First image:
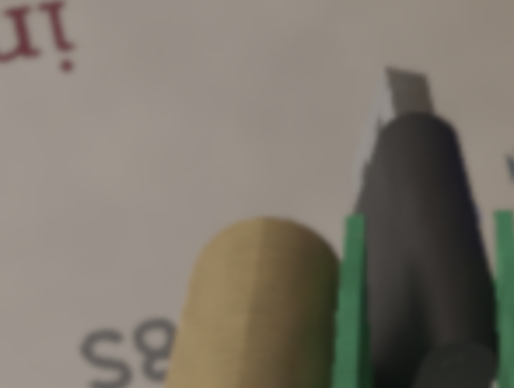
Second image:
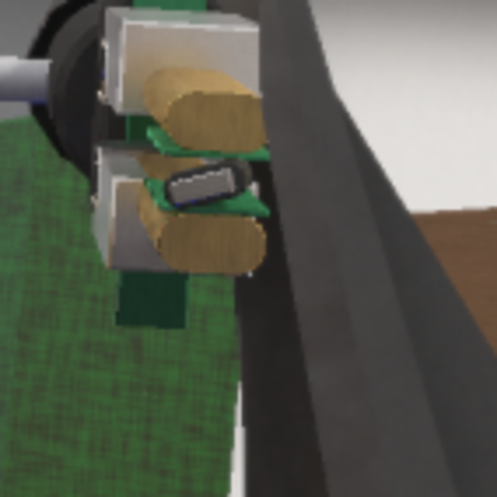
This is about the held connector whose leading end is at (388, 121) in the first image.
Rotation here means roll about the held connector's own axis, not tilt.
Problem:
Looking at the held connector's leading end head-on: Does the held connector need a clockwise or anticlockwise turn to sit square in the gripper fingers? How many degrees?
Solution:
Clockwise, 18 degrees
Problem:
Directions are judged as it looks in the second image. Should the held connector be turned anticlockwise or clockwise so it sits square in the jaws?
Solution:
Clockwise
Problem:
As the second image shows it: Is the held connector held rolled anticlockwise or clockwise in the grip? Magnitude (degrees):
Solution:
Anticlockwise, 18 degrees
